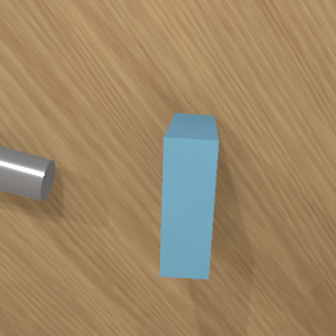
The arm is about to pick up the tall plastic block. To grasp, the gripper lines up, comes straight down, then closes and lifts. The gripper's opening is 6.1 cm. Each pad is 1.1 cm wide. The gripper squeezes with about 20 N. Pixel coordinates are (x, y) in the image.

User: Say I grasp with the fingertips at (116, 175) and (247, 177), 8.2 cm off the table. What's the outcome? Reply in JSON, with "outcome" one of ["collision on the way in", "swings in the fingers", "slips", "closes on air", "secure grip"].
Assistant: {"outcome": "secure grip"}
